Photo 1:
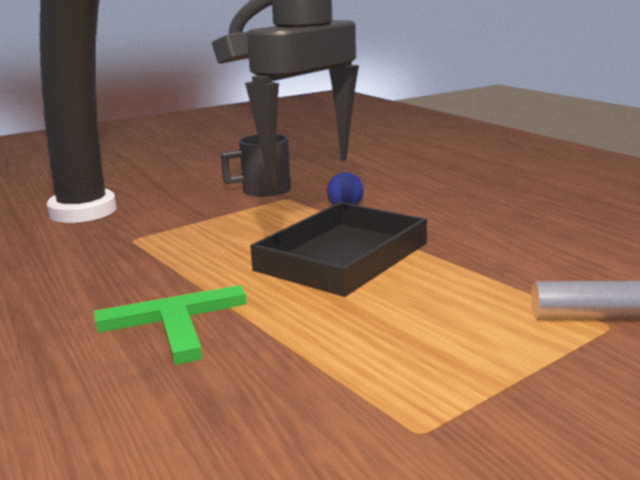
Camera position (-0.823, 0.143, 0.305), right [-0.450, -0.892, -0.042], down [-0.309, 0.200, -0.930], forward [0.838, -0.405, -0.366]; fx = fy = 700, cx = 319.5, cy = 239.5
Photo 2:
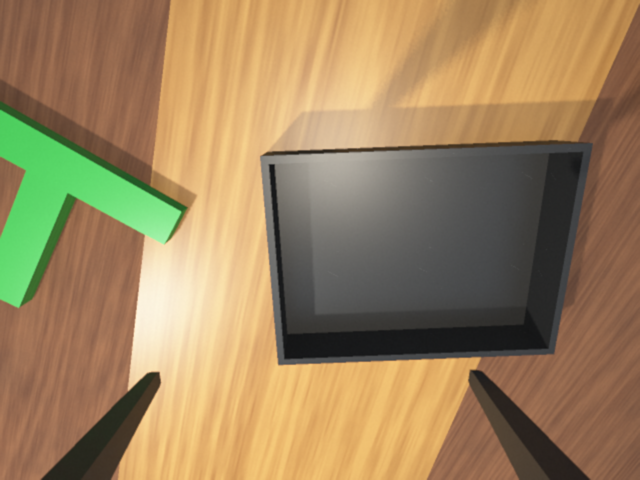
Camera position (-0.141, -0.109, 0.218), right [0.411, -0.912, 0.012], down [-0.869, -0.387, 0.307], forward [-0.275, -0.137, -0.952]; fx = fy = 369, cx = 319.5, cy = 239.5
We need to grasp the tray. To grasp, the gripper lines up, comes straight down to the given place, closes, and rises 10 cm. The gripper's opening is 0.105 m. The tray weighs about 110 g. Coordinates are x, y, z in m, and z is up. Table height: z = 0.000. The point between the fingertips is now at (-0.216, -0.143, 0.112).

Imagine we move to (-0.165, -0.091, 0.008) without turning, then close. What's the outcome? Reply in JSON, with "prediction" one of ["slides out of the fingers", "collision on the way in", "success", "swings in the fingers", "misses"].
{"prediction": "collision on the way in"}

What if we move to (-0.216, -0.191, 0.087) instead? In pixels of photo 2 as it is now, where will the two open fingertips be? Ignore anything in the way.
(294, 375) and (541, 373)

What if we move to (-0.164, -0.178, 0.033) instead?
(316, 221) and (518, 221)

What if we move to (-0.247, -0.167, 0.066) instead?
(227, 379) and (440, 377)

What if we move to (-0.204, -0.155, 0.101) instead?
(214, 341) and (501, 340)
